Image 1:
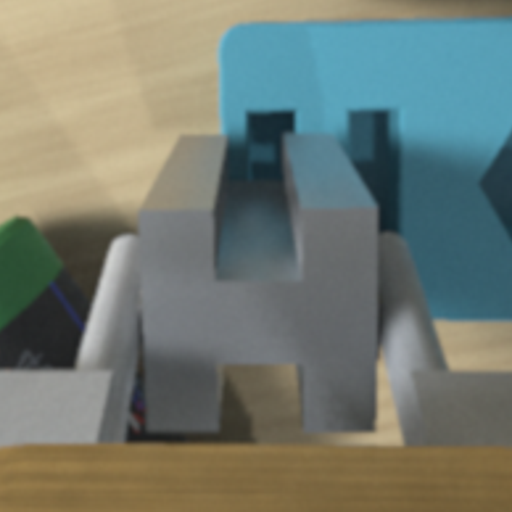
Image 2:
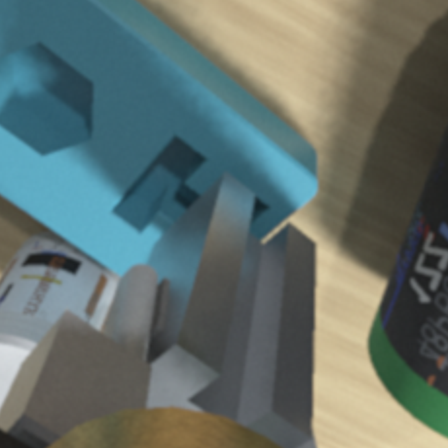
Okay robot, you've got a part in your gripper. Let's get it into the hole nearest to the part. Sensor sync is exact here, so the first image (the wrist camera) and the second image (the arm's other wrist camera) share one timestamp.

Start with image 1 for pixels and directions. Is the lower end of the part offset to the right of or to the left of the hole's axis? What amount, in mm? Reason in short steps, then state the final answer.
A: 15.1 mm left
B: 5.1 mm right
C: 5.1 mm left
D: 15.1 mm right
Leading end at (256, 207), hole at (324, 184)
Gap along the axis ≈ 5.4 mm
Pushed straight in, it lands at (257, 201)
Its miss has a component of 66.4 px to the left
Scale that way ≈ 4.41 px/mm
Offset = 66.4 / 4.41 = 15.1 mm
So: A
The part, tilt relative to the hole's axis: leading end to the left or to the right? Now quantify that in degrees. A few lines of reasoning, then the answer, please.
Leading end at (256, 207)
50 mm back along its center line: (258, 286)
If it were straight, that would be at (251, 288)
The difference has a component of 6.8 px to the right
At about 6.24 px/mm, that's 6.8 / 6.24 = 1.1 mm
Its rear end leans asin(1.1 / 50) = 1° that way, so its leading end points to the left
So: 1° left
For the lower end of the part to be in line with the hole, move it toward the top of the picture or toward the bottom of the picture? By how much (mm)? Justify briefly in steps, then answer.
Leading end at (256, 207), hole at (324, 184)
Gap along the axis ≈ 5.4 mm
Pushed straight in, it lands at (257, 201)
Its miss has a component of 18.3 px toward the bottom of the picture
Scale that way ≈ 4.28 px/mm
Offset = 18.3 / 4.28 = 4.3 mm
So: 4.3 mm up
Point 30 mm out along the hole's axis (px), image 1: (334, 221)
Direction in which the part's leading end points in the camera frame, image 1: [0.06, -0.15, 0.99]
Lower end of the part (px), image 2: (233, 243)
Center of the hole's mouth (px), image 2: (187, 210)
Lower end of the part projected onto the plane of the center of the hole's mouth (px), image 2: (235, 232)
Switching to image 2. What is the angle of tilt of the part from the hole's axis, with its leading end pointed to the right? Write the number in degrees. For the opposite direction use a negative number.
1
